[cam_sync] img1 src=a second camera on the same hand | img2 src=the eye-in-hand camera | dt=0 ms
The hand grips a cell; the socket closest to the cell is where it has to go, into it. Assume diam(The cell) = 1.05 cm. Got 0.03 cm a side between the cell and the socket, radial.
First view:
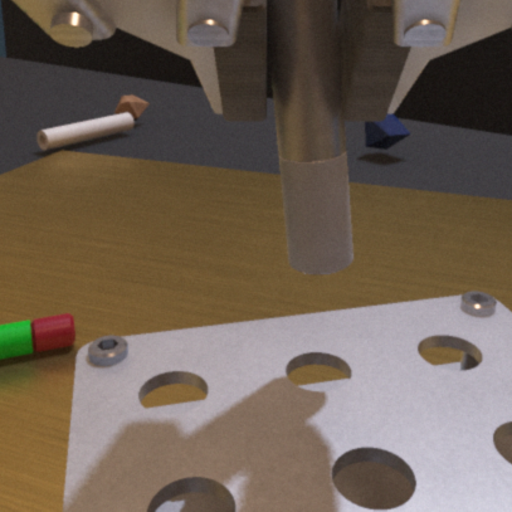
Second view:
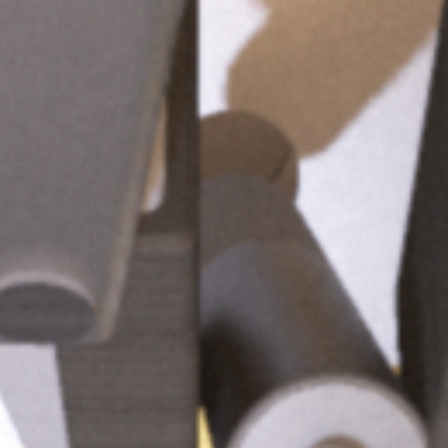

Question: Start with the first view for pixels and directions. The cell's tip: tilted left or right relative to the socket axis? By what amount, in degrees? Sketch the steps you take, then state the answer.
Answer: Tip at [320, 261]
30 mm back along its center line: [306, 78]
If it were straight, that would be at [324, 77]
The difference has a component of 18.1 px left
At about 6.66 px/mm, that's 18.1 / 6.66 = 2.7 mm
Its back end leans asin(2.7 / 30) = 5° that way, so its tip points right
Answer: 5° right

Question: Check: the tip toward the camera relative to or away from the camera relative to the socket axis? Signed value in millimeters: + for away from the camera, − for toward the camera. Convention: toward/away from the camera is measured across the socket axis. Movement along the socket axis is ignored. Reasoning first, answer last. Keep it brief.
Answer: The first view: tip at [320, 261], socket at [318, 370]
The second view: tip at [234, 246], socket at [231, 179]
Let g be the gap along the axis, d the offset away from the first view's camera, and s the offset to the right in the first view
s ≈ 0.0 mm
In the first view it looks 16.7 mm out along the axis: 0.83 g + 0.56 d = 16.7
In the second view it looks 4.6 mm out along the axis: 0.22 g + 0.96 d - 0.14 s = 4.6
Solving: g = 20.0 mm, d = 0.2 mm
Answer: 0.2

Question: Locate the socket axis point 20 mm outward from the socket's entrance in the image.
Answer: [320, 262]

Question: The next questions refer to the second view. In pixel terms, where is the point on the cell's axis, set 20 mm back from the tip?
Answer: [269, 330]

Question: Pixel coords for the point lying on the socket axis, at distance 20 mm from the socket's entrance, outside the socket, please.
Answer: [235, 244]

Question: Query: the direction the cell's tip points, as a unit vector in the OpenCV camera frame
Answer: [-0.09, -0.43, 0.90]

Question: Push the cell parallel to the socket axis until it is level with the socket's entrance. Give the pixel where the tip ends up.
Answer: [231, 180]

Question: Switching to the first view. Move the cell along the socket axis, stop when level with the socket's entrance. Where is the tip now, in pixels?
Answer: [318, 370]

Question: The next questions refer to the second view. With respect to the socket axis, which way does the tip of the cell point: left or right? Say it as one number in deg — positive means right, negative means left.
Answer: -5

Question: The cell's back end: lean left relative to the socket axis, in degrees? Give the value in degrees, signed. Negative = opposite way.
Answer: -5
